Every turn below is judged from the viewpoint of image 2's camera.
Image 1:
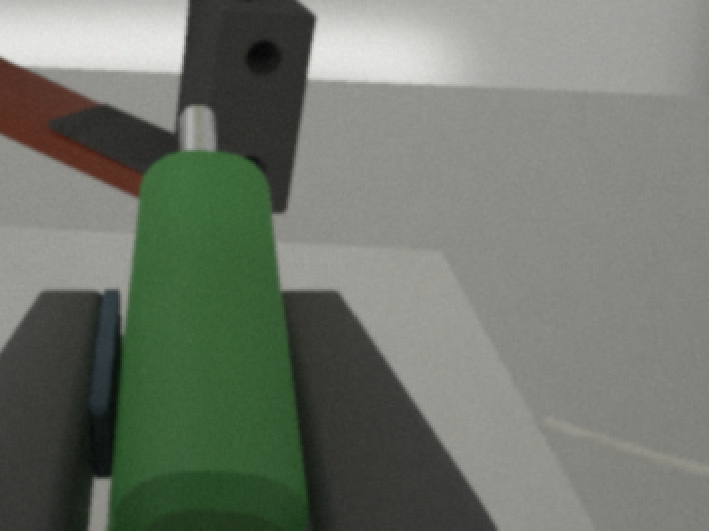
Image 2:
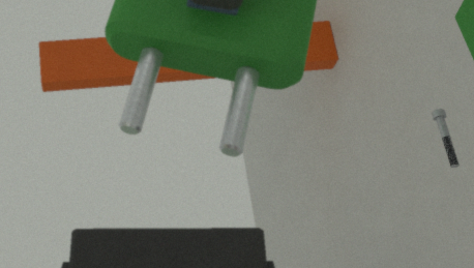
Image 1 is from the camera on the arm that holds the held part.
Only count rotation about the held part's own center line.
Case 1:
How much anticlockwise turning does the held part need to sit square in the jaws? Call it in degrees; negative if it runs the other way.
-6.9
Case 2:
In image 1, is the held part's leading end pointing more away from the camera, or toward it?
Away
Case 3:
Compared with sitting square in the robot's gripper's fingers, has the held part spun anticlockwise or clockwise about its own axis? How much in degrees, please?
6.9 degrees anticlockwise
